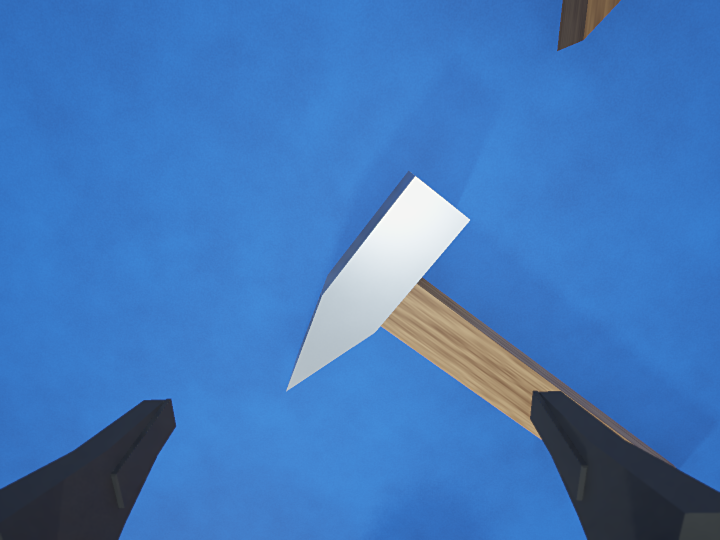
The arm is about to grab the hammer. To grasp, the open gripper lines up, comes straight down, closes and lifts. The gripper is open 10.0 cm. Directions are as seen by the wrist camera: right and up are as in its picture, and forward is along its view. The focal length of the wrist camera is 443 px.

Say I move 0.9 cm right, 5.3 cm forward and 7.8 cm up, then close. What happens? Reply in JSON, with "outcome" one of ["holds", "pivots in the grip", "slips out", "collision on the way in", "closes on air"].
{"outcome": "slips out"}
